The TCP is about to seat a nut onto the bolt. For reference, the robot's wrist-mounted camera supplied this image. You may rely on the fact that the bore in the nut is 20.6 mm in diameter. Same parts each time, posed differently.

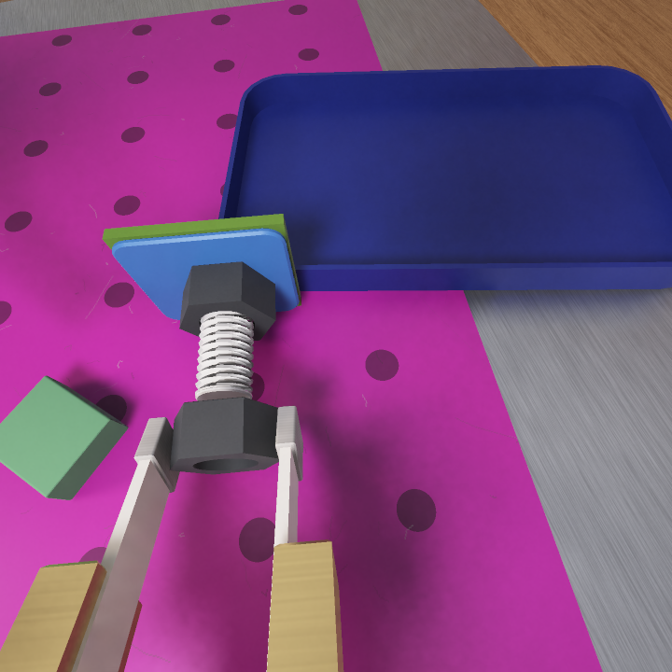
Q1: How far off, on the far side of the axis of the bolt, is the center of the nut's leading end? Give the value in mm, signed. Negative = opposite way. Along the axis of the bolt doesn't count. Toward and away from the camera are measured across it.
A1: -1.2
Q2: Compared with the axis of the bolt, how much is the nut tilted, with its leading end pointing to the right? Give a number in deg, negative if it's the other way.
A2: 0
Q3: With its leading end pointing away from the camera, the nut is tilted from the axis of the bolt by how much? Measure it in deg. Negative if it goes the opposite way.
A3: 1
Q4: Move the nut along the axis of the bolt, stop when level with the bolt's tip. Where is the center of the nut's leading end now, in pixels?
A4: (228, 398)
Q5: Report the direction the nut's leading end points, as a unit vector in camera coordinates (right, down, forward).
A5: [-0.09, -0.89, 0.45]
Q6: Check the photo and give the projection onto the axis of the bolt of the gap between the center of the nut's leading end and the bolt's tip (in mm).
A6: 5.5 mm

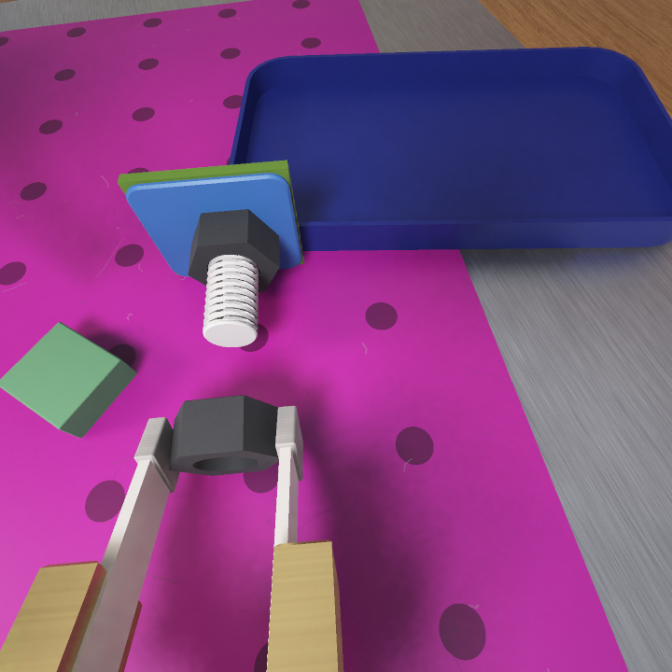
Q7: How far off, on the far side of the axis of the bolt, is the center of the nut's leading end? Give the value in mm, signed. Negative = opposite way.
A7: 4.0
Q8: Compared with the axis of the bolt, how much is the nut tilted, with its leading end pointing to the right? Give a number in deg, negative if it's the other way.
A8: -1
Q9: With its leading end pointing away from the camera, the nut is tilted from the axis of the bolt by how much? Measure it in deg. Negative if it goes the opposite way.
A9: 1
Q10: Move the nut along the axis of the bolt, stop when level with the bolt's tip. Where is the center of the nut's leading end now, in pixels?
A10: (231, 341)
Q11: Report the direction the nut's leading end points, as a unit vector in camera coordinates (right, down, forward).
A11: [-0.09, -0.87, 0.48]
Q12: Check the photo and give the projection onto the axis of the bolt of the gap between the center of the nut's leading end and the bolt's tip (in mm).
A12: 27.9 mm

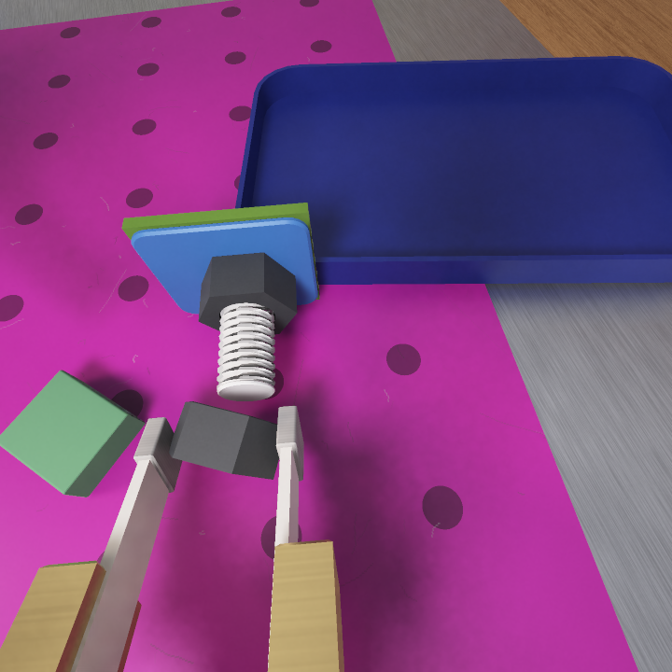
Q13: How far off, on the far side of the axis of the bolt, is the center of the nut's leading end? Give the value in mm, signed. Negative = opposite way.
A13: 3.5
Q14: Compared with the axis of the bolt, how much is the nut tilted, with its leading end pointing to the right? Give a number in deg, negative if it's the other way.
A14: 16
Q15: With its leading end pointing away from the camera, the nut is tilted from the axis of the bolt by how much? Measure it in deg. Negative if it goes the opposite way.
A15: -13
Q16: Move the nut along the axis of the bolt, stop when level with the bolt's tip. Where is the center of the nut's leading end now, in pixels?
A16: (236, 396)
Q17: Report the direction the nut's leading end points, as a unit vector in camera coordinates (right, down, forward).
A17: [0.24, -0.93, 0.28]
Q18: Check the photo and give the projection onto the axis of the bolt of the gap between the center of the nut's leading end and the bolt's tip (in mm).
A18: 6.2 mm

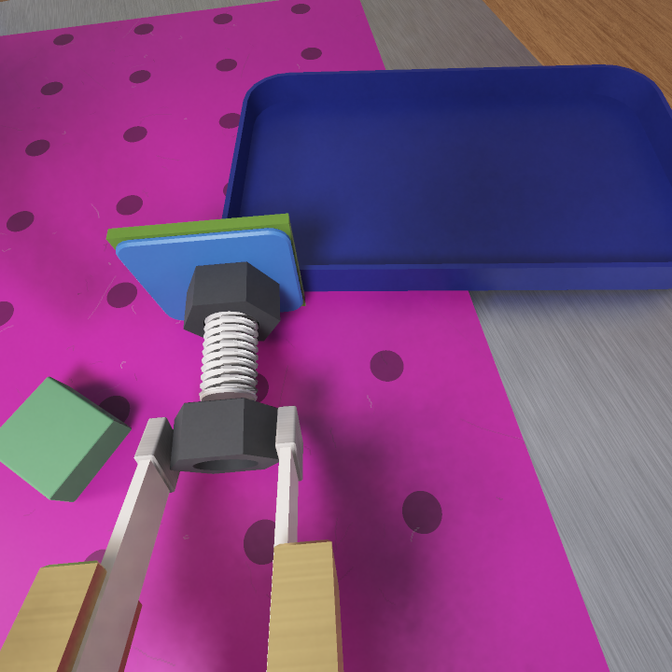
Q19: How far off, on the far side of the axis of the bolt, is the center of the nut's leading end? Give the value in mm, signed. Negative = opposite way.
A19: 0.0
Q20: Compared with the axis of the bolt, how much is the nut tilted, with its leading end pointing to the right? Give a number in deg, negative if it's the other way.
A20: 0
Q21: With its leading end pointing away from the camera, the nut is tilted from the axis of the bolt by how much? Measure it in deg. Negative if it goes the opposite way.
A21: 0
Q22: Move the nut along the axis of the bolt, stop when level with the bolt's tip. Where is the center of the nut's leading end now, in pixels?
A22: (228, 400)
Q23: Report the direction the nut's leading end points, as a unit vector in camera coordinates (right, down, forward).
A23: [-0.08, -0.89, 0.44]
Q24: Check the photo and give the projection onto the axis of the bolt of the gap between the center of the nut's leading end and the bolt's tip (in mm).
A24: 4.7 mm

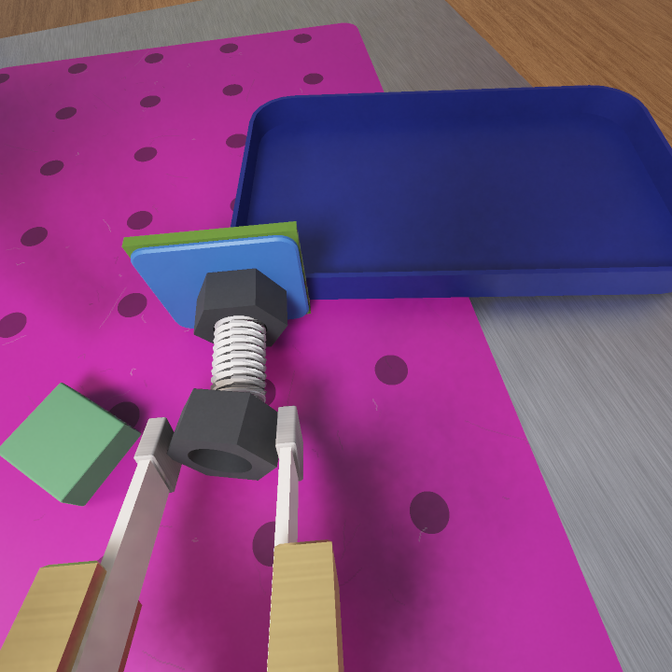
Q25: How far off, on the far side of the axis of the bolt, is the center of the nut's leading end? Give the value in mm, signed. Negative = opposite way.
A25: -1.8
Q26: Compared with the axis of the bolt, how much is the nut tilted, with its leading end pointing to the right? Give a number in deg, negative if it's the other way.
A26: 13
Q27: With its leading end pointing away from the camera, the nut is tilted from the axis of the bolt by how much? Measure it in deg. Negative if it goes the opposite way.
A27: 6
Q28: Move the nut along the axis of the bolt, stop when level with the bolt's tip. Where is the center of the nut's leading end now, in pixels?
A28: (234, 400)
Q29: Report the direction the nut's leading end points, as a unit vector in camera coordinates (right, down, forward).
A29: [0.11, -0.79, 0.60]
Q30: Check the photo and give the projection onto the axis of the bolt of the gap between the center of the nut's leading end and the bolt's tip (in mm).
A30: 4.8 mm

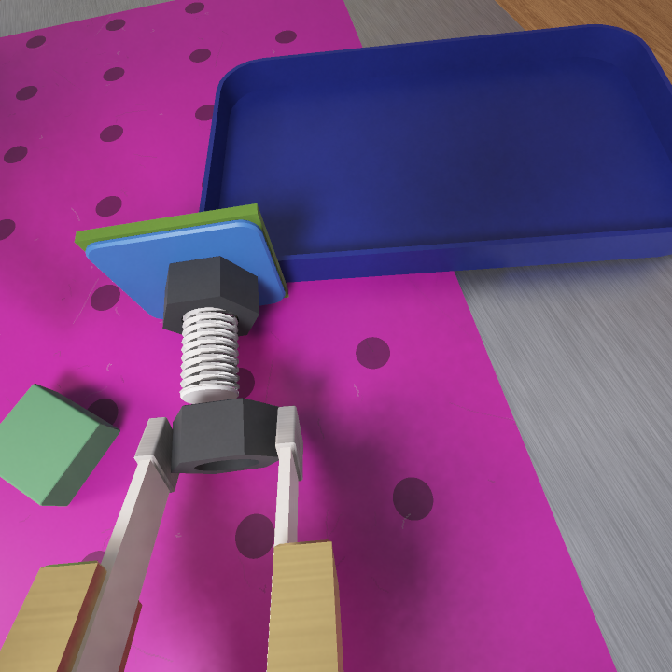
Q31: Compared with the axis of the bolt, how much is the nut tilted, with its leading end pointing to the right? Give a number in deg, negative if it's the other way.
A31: 0
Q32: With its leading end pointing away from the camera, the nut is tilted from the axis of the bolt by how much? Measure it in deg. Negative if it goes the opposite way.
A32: 0
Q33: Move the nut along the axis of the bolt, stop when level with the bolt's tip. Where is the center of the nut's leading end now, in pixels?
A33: (226, 396)
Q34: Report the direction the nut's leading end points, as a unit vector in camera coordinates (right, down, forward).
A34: [-0.13, -0.90, 0.42]
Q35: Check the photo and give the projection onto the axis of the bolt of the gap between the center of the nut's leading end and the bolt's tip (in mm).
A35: 6.0 mm

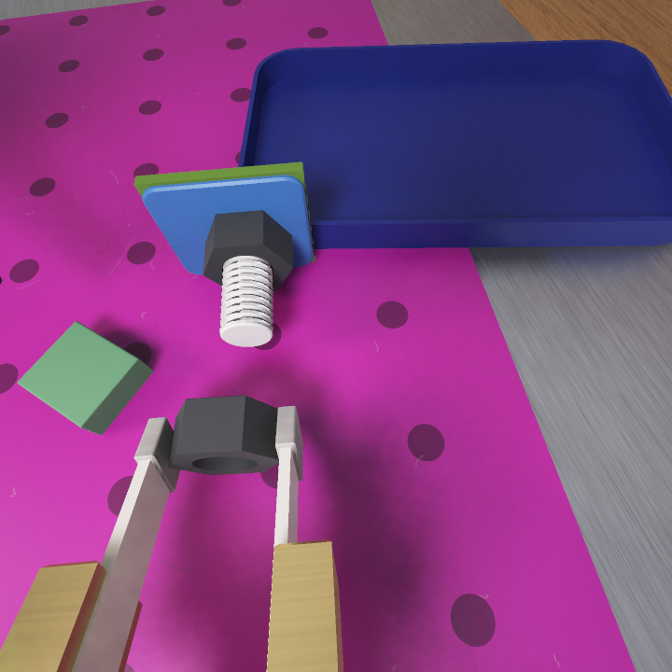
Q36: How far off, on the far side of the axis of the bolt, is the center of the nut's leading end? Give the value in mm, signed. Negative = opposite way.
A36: 1.6
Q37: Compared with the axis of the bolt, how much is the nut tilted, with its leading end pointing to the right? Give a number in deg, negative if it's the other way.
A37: 3
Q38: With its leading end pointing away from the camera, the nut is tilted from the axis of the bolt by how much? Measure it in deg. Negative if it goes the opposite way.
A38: 3
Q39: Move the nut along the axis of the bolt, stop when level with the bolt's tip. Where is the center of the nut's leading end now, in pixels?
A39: (232, 338)
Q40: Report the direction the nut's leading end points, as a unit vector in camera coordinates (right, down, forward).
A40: [-0.05, -0.87, 0.49]
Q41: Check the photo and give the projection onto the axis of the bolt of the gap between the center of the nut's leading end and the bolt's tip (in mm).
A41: 28.8 mm

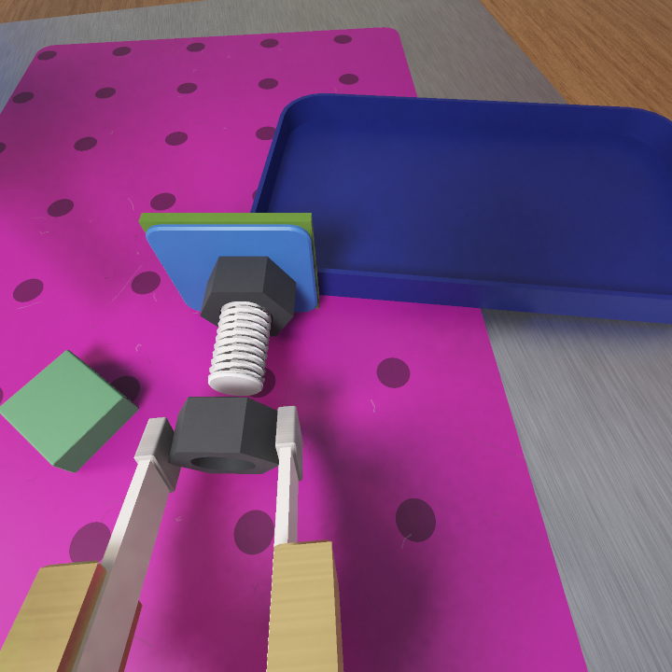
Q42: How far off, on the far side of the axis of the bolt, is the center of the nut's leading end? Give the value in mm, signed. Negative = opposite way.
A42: -0.2
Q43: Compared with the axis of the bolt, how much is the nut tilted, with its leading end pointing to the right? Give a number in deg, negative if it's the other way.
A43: 0
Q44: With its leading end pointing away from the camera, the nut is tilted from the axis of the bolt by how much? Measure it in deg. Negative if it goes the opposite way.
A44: 0
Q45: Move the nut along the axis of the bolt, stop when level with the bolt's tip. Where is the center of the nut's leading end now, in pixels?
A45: (235, 386)
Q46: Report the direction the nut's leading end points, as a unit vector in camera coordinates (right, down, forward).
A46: [0.02, -0.87, 0.49]
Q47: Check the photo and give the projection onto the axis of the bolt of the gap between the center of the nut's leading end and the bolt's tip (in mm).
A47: 9.9 mm
